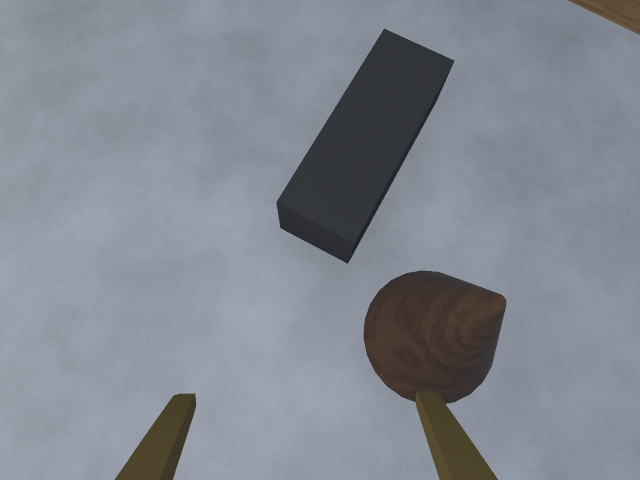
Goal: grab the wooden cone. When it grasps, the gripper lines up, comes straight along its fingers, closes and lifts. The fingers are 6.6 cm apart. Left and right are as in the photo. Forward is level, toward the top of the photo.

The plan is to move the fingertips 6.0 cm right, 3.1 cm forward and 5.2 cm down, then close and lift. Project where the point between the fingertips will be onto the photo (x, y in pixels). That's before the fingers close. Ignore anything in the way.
[449, 321]

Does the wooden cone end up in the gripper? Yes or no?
Yes

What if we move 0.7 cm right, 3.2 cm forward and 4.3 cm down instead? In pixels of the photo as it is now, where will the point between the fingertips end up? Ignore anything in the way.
[325, 314]

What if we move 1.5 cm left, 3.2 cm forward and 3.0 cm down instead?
[269, 308]

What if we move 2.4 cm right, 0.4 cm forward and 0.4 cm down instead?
[383, 383]
